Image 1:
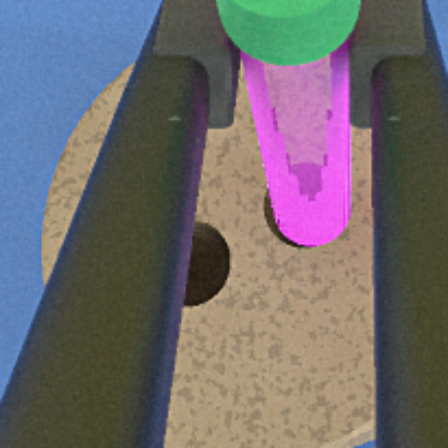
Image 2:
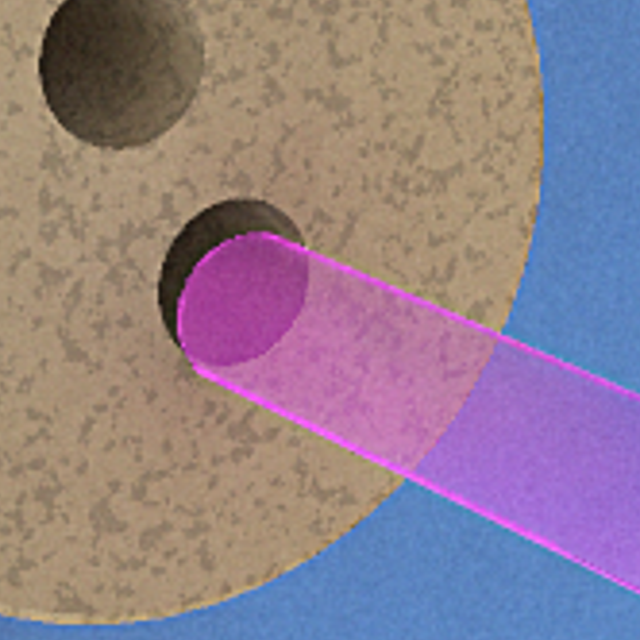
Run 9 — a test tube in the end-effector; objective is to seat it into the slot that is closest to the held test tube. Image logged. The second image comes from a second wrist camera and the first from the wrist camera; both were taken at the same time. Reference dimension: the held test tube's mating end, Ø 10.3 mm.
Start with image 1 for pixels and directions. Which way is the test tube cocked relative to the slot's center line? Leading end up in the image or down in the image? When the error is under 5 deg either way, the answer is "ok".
Down
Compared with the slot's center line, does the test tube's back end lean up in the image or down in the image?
Up
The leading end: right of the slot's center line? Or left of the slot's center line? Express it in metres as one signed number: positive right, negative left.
0.001
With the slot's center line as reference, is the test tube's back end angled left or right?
Right
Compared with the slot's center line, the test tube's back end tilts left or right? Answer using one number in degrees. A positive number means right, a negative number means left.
8
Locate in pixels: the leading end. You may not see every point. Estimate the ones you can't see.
[312, 208]
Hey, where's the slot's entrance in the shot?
[305, 205]
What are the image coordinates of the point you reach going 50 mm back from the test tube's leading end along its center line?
[299, 86]
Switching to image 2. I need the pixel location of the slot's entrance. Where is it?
[235, 281]
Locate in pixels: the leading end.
[235, 303]
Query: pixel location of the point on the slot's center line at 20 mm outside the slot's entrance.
[413, 345]
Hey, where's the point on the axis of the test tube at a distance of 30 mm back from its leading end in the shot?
[562, 456]
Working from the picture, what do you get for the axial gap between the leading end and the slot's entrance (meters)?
0.001 m
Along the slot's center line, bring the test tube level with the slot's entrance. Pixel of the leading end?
[227, 300]
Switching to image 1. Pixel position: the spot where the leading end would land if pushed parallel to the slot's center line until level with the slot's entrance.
[313, 209]
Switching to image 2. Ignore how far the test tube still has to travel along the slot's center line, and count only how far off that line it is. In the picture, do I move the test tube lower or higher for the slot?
Move it higher in the picture.
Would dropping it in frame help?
No
